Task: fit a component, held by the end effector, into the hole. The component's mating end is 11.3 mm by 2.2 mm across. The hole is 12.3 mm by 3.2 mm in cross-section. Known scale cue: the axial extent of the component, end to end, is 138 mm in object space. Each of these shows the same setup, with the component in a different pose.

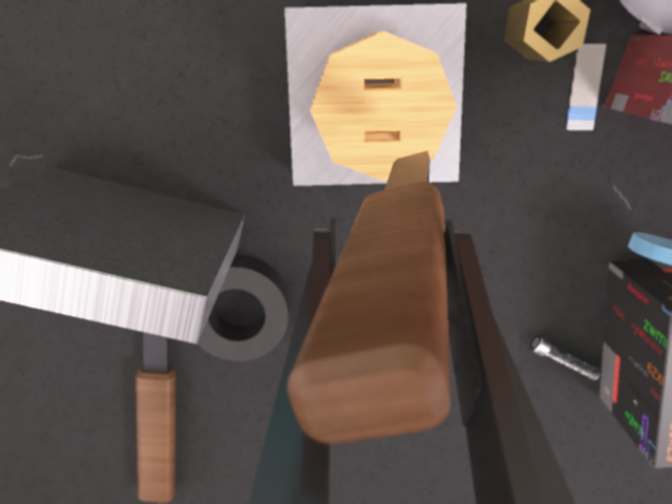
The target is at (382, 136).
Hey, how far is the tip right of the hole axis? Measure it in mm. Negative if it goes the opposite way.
8
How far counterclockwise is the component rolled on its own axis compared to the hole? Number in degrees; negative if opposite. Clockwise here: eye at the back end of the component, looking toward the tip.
16
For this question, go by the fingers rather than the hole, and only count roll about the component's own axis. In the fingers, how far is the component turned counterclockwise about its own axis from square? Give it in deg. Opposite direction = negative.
18
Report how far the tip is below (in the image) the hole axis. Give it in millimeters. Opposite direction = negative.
4
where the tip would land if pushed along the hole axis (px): (406, 146)
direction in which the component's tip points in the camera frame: [0.15, -0.34, 0.93]

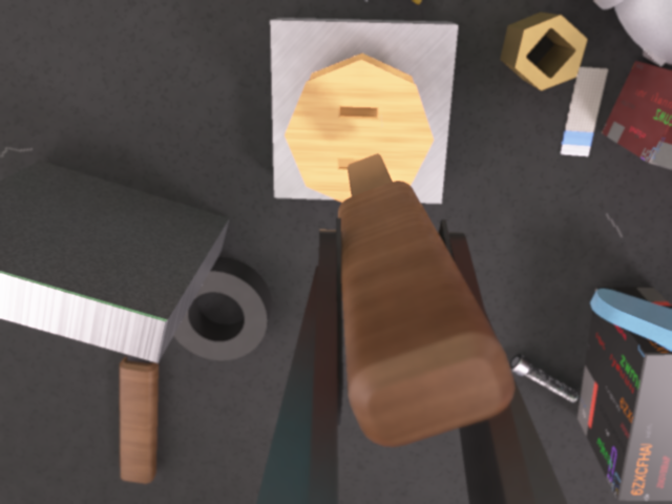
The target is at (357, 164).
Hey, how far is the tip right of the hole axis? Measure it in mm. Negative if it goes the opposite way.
2
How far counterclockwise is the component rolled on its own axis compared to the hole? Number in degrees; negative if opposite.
22
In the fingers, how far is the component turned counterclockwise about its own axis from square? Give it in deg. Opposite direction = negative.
22
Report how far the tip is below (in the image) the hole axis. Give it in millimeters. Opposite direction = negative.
-4
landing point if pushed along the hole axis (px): (364, 153)
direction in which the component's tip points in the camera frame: [-0.02, -0.33, 0.94]

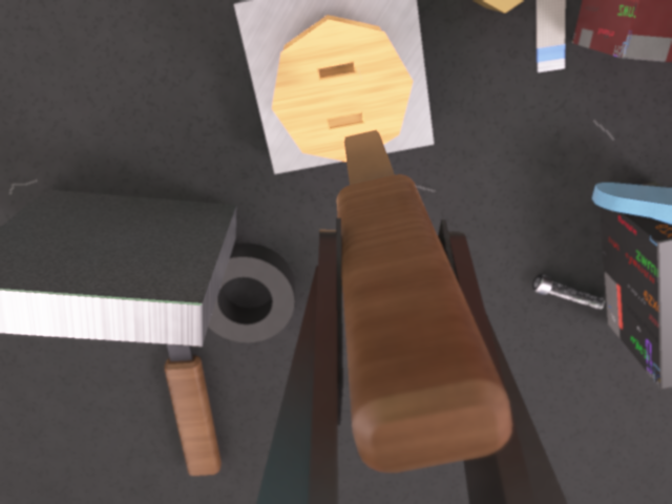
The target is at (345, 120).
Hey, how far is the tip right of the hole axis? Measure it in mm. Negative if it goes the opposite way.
4
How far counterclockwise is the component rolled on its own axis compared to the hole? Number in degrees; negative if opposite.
2
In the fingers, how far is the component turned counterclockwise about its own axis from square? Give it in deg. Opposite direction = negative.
14
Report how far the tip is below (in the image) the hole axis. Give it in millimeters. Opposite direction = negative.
-1
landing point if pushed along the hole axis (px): (357, 118)
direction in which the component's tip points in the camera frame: [-0.03, -0.42, 0.91]

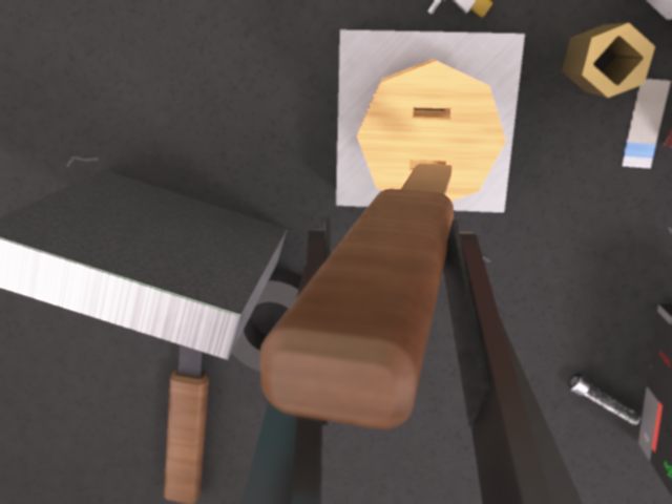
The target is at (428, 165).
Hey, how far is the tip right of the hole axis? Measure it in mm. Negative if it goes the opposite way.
2
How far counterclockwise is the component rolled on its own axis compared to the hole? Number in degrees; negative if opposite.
0
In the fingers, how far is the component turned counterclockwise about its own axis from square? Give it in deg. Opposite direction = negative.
0
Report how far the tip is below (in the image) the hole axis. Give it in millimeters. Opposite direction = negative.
-2
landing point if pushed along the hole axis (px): (433, 158)
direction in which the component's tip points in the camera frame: [0.24, -0.31, 0.92]

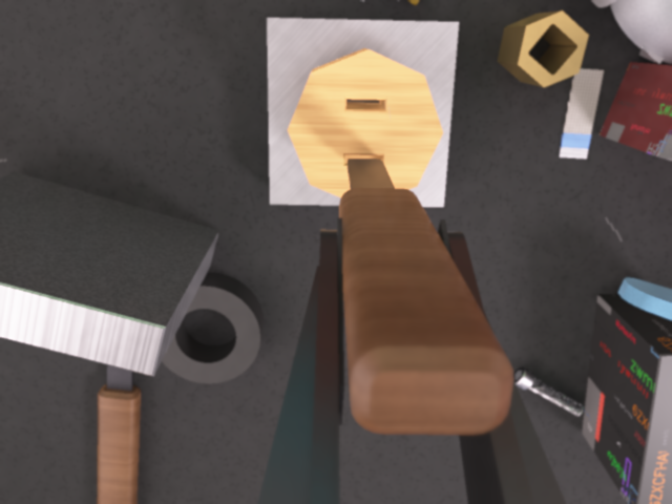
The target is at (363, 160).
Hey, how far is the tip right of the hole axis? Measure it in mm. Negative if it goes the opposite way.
0
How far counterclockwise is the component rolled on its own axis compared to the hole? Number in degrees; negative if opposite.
0
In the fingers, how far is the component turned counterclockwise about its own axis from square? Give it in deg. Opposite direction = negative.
0
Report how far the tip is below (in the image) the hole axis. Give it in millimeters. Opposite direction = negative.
0
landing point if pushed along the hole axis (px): (363, 160)
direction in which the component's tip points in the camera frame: [-0.02, -0.33, 0.94]

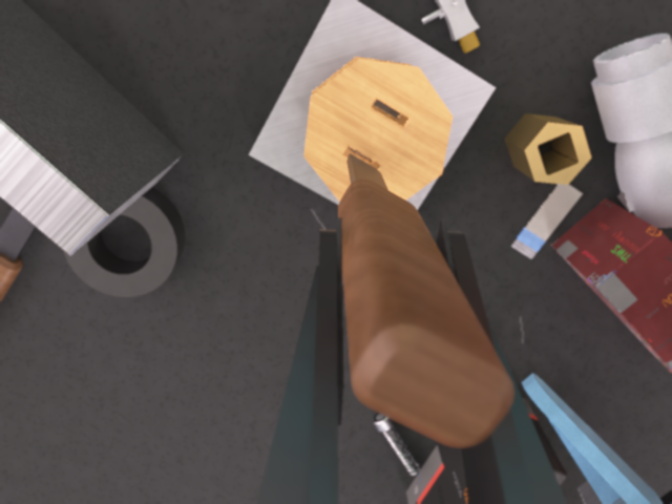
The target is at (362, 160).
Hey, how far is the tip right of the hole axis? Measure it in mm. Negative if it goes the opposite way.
0
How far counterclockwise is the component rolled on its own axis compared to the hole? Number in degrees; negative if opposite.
0
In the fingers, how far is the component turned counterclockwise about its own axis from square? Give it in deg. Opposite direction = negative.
-29
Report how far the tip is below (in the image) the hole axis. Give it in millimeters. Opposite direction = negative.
0
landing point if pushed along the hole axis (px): (361, 160)
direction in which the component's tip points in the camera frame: [-0.02, -0.32, 0.95]

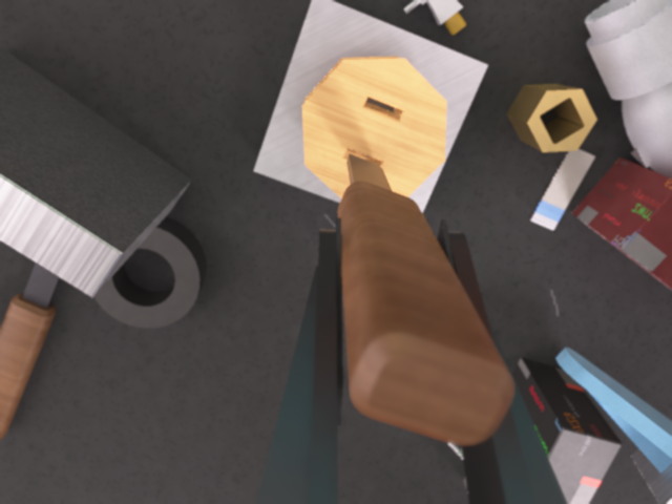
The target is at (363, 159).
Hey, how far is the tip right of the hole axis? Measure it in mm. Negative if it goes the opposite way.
0
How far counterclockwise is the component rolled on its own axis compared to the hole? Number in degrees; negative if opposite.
0
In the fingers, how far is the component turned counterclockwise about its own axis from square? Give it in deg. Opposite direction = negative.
-20
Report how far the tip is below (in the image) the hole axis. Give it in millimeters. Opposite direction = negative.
0
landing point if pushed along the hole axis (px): (362, 159)
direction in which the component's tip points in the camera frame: [-0.02, -0.33, 0.94]
